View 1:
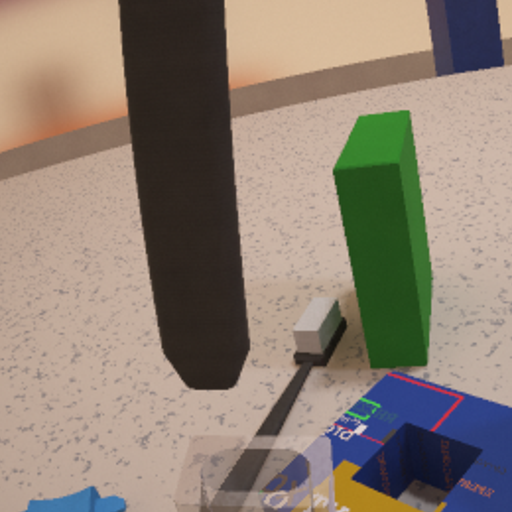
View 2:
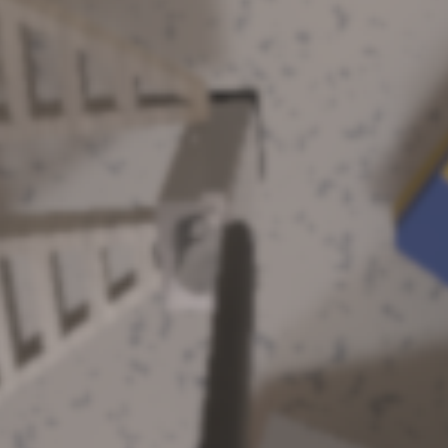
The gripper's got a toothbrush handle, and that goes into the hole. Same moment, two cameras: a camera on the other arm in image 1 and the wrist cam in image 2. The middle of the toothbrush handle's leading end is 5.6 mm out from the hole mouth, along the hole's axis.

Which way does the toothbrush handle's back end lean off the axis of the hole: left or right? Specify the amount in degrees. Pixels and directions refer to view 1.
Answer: right, 2°
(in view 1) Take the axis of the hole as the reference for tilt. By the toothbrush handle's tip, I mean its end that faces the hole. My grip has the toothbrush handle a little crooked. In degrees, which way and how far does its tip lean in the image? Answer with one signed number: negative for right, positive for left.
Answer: 2°
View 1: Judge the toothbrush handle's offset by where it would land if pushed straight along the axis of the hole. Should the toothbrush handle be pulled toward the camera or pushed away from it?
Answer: pulled
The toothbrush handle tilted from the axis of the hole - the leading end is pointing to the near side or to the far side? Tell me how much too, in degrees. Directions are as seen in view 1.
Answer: near side, 3°
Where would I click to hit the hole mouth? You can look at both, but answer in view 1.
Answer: (254,469)
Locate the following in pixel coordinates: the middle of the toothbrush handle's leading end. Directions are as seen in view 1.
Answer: (211,383)
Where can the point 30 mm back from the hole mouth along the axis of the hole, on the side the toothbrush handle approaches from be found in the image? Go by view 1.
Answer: (210,156)
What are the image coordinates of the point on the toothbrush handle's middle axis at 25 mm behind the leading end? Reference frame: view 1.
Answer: (179,123)
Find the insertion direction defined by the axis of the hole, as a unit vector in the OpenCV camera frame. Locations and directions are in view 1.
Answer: [0.03, 0.88, 0.47]
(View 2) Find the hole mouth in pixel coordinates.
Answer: (197,255)
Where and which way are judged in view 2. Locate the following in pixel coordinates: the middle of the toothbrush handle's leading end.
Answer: (240,239)
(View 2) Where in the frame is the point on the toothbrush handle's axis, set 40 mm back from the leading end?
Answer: (225,426)
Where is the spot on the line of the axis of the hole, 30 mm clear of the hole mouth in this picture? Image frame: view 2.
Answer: (164,380)
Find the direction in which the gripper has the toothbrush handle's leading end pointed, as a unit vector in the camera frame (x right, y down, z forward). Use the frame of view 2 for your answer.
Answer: [-0.09, -0.40, 0.91]
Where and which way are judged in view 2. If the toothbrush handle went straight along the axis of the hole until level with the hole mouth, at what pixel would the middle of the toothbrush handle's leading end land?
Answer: (244,220)
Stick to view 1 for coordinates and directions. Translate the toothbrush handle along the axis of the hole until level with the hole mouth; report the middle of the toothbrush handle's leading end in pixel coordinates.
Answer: (219,426)
